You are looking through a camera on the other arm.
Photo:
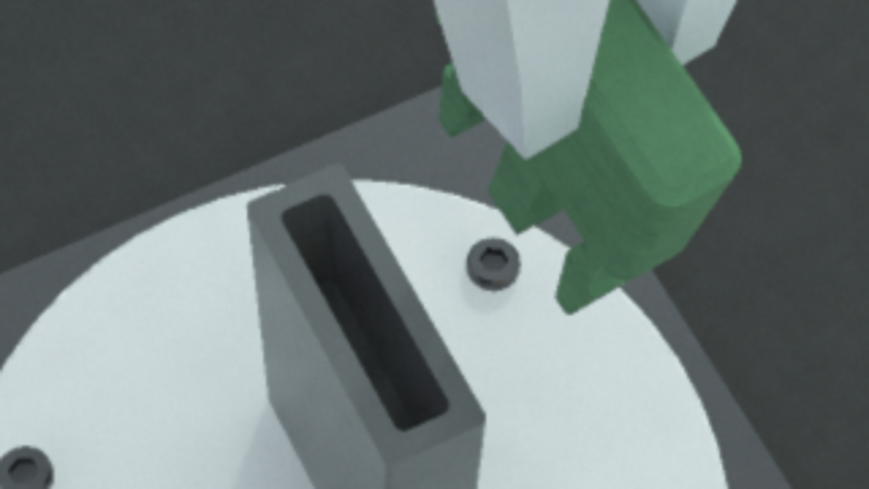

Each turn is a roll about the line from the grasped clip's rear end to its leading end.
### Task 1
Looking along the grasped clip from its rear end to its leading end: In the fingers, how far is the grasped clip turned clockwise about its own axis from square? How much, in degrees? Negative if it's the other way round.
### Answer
2.9
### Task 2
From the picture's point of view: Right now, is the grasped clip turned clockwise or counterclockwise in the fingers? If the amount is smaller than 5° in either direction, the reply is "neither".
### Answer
neither
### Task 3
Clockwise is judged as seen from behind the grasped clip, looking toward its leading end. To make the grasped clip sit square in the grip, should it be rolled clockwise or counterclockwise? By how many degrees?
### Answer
2.9° counterclockwise
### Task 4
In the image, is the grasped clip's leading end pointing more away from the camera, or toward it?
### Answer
away
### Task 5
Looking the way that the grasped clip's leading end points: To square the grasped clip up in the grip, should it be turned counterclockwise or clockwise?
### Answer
counterclockwise
